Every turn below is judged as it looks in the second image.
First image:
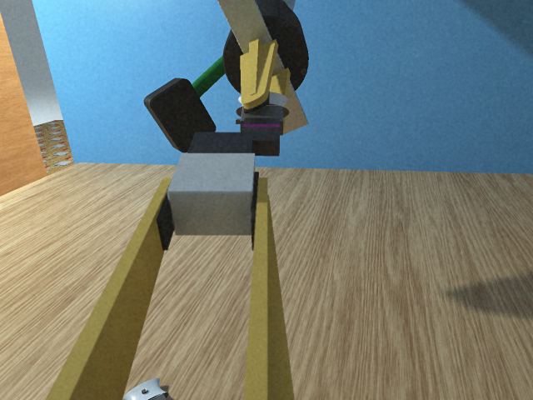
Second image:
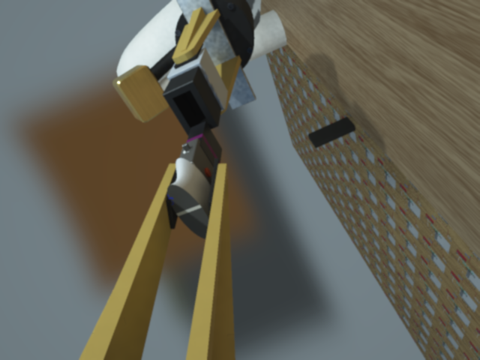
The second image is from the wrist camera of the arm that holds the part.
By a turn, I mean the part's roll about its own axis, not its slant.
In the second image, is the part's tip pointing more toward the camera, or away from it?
Away

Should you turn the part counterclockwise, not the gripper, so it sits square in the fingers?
No
